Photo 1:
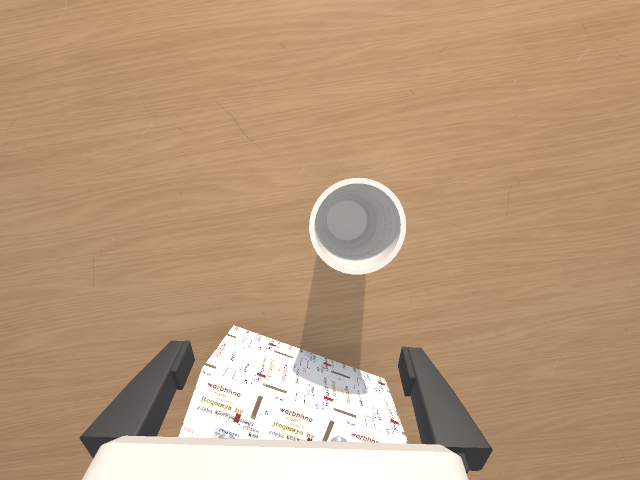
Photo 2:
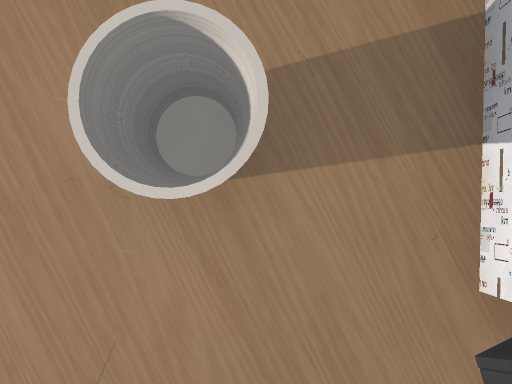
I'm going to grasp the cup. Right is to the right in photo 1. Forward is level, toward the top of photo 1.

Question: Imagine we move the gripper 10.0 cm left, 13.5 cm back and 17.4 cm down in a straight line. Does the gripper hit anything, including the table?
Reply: Yes.
